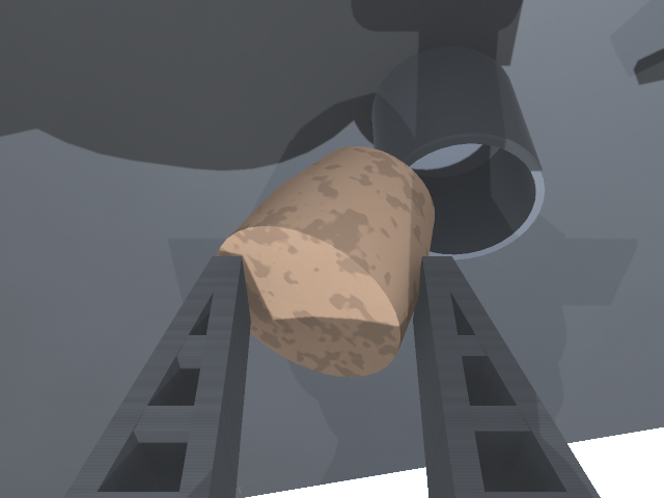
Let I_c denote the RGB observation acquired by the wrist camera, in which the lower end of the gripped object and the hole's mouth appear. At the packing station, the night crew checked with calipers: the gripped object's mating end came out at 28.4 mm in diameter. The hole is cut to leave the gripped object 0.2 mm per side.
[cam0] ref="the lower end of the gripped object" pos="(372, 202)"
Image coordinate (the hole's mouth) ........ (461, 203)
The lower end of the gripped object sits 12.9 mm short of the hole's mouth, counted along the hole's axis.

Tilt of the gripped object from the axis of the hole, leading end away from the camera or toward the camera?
Away

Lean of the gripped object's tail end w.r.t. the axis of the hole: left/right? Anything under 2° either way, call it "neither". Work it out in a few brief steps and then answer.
Leading end at (372, 202)
20 mm back along its center line: (322, 279)
If it were straight, that would be at (377, 289)
The difference has a component of 53.6 px left
At about 6.54 px/mm, that's 53.6 / 6.54 = 8.2 mm
Its tail end leans asin(8.2 / 20) = 24° that way, so its leading end points right
Answer: Left

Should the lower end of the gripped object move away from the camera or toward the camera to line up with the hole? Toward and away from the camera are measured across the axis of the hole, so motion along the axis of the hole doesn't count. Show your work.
Leading end at (372, 202), hole at (461, 203)
Gap along the axis ≈ 12.9 mm
Pushed straight in, it lands at (369, 156)
Its miss has a component of 59.8 px toward the camera
Scale that way ≈ 4.04 px/mm
Offset = 59.8 / 4.04 = 14.8 mm
Answer: Away

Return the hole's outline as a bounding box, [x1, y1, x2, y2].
[389, 143, 535, 254]

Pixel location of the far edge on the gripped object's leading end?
(379, 251)

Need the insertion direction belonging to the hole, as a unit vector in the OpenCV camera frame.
[0.00, -0.70, 0.71]
